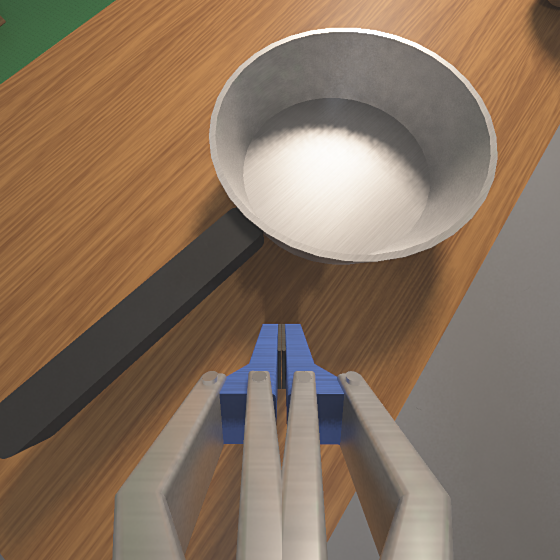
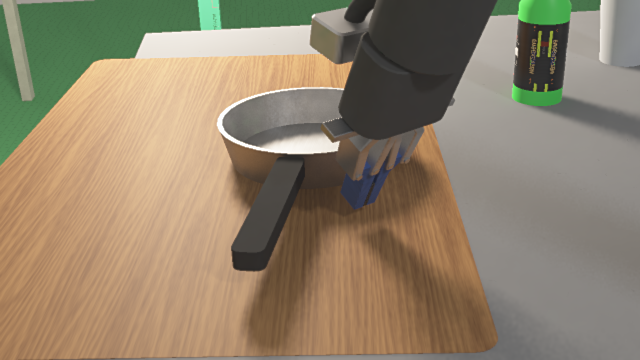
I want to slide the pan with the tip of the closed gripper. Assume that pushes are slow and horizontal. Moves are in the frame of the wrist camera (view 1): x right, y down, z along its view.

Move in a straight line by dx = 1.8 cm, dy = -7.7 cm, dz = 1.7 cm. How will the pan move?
It slides along with almost no turn.

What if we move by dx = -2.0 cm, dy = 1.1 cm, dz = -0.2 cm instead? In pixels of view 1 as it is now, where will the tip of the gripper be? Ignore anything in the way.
[243, 362]

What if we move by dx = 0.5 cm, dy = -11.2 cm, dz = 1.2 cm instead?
[289, 145]
